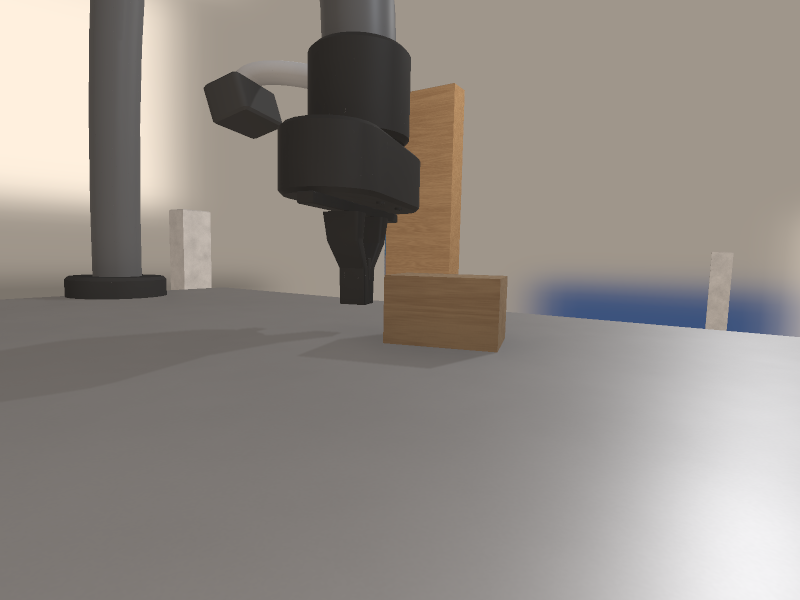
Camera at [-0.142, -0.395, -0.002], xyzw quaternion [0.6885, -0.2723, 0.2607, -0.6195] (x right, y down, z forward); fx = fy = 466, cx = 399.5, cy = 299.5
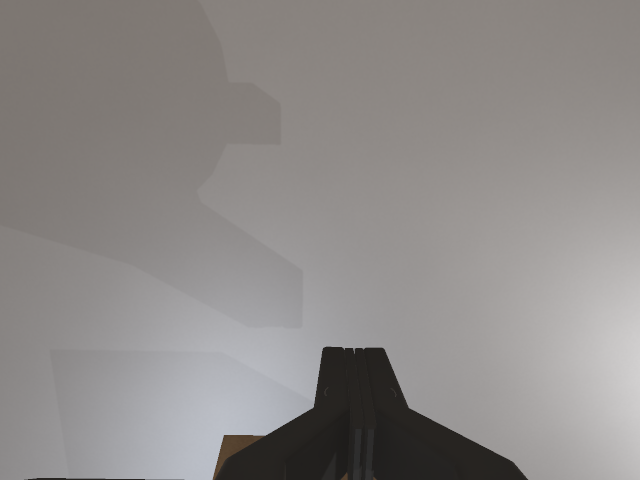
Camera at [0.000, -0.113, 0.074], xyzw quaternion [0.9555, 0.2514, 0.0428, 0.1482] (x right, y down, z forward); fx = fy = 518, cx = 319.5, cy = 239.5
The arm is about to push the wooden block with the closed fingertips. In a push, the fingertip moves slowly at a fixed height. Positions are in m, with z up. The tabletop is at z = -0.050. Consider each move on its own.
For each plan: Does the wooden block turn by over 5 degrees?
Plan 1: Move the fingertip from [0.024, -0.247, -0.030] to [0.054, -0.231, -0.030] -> No
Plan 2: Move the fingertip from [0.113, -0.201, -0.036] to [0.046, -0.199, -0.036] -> Yes
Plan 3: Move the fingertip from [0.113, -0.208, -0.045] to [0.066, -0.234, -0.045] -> Yes
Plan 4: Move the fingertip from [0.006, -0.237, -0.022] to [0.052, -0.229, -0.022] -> No
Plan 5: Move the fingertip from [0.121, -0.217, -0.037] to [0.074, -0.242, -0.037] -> Yes
